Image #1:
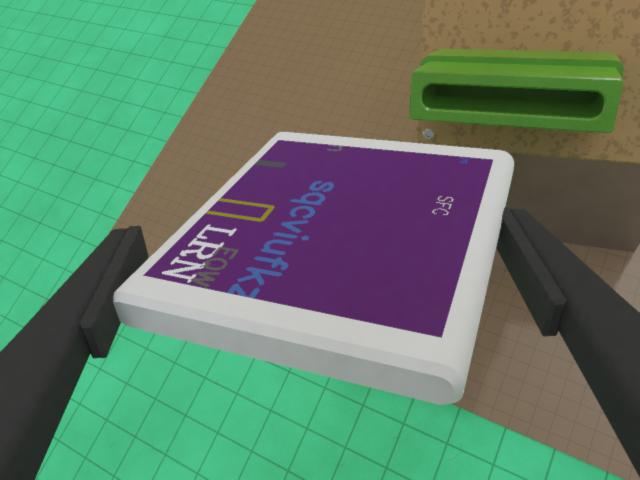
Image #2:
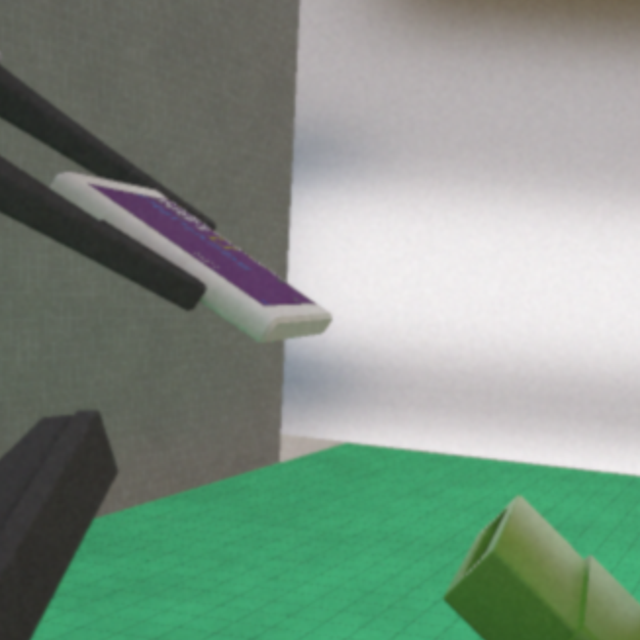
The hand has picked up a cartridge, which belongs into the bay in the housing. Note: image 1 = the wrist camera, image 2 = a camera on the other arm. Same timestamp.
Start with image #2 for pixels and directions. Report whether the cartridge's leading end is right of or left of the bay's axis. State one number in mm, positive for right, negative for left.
4.7
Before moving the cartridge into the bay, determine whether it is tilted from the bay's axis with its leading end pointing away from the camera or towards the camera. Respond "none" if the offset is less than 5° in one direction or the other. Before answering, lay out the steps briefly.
If it were straight, the cartridge would be seen about 100° from end-on
It's seen about 102° from end-on
Its rear end leans 102 - 100 = 2° away from the camera, so its leading end points towards the camera
Answer: none
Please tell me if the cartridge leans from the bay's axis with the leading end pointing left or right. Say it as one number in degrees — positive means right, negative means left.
10
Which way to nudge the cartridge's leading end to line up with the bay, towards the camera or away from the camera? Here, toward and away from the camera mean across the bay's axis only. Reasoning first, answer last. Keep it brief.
Leading end at (302, 329), bay at (484, 540)
Gap along the axis ≈ 65.4 mm
Pushed straight in, it lands at (494, 522)
Its miss has a component of 5.9 px away from the camera
Scale that way ≈ 0.32 px/mm
Offset = 5.9 / 0.32 = 18.4 mm
Answer: towards
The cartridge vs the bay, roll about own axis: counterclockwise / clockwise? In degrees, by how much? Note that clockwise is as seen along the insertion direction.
0°
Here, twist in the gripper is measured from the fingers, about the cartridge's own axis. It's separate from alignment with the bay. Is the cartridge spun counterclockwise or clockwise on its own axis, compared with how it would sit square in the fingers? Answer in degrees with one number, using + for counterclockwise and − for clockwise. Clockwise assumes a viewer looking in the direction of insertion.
3
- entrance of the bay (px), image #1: (507, 100)
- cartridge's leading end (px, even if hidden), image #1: (385, 153)
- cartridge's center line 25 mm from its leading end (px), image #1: (345, 217)
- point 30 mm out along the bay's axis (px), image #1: (497, 123)
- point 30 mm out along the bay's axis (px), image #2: (390, 446)
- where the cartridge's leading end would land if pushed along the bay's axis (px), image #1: (443, 96)
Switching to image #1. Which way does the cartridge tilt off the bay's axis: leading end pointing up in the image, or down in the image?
up
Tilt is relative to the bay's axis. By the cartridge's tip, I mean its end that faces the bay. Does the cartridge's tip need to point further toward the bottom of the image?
Yes
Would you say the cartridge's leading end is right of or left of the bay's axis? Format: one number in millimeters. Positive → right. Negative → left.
-18.9
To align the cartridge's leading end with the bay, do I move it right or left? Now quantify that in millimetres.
18.9 mm right
